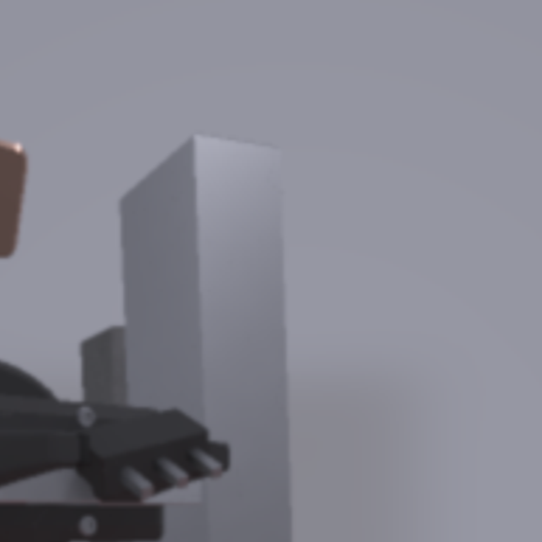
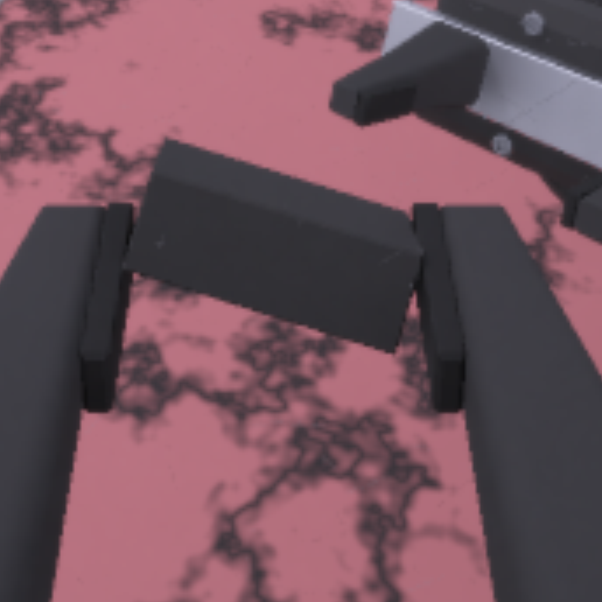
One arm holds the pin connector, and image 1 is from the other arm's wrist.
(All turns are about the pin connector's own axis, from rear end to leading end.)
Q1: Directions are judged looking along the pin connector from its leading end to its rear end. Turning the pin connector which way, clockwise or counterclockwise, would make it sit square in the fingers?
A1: clockwise
